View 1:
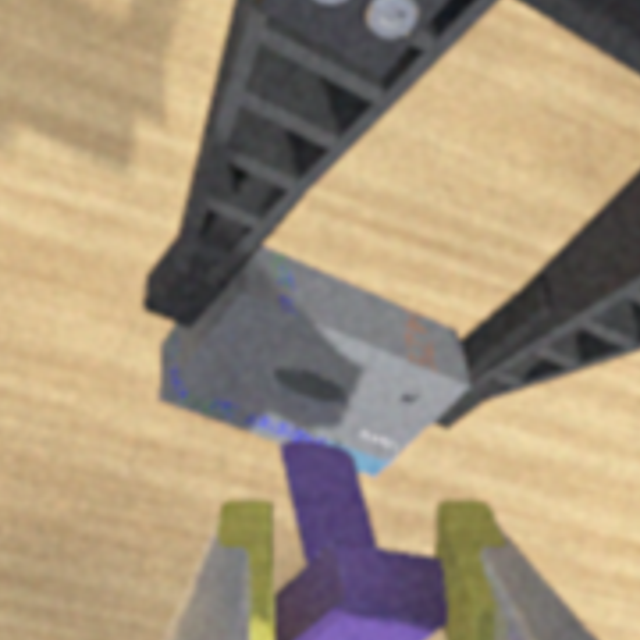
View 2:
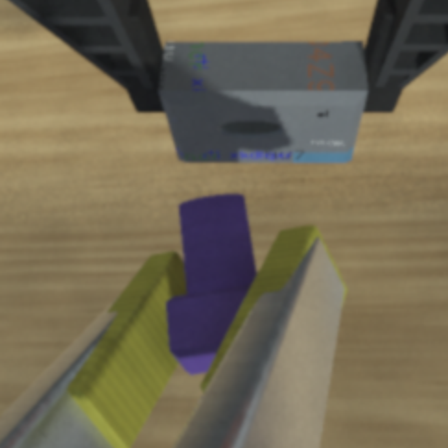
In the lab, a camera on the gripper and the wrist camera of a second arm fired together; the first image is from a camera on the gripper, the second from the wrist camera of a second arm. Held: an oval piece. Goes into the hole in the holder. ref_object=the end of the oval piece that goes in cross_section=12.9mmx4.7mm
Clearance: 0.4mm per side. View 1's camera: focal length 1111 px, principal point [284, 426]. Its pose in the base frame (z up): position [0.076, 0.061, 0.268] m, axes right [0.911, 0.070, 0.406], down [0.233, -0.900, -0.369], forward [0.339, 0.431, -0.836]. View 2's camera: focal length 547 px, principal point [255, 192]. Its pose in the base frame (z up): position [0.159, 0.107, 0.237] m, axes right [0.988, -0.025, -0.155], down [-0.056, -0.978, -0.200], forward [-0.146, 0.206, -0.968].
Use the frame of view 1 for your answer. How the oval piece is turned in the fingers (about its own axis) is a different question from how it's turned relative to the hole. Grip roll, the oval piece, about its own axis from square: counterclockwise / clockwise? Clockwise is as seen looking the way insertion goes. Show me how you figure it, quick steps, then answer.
Across its tip, its midline runs from [280, 445] to [351, 459]
Square in the fingers, that would run from [274, 459] to [359, 445]
So it's rolled about 32° clockwise
So: clockwise
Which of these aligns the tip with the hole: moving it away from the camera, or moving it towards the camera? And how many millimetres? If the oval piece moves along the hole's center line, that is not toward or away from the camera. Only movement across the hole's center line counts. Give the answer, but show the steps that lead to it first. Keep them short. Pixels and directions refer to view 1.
View 1: tip at [317, 452], hole at [309, 388]
View 2: tip at [211, 200], hole at [250, 129]
Let g be the gap along the axis, d the offset away from view 1's camera, and s the offset to the right in view 1
s ≈ 0.2 mm
In view 1 it looks 9.2 mm out along the axis: 0.74 g + 0.68 d = 9.2
In view 2 it looks -7.2 mm across the axis (right is positive): 0.63 d + 0.78 s = -7.2
Solving: g = 23.2 mm, d = -11.7 mm
So: away, 11.7 mm
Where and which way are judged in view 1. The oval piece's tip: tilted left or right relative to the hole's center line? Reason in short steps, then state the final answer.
Tip at [317, 452]
20 mm back along its center line: [347, 575]
If it were straight, that would be at [327, 570]
The difference has a component of 19.9 px right
At about 7.57 px/mm, that's 19.9 / 7.57 = 2.6 mm
Its rear end leans asin(2.6 / 20) = 7° that way, so its tip points left
So: left
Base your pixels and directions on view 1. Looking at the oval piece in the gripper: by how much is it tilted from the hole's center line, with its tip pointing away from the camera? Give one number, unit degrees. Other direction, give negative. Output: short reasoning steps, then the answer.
Tip at [317, 452]
20 mm back along its center line: [347, 575]
If it were straight, that would be at [327, 570]
The difference has a component of 9.5 px away from the camera
At about 4.16 px/mm, that's 9.5 / 4.16 = 2.3 mm
Its rear end leans asin(2.3 / 20) = 7° that way, so its tip points towards the camera
So: -7
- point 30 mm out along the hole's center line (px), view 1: [323, 537]
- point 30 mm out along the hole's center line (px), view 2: [247, 252]
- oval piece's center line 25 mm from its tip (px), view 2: [228, 329]
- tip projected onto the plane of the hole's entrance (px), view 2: [217, 103]
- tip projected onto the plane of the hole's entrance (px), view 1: [306, 337]
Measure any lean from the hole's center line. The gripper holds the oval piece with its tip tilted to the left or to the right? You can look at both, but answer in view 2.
The tip is tilted to the left.
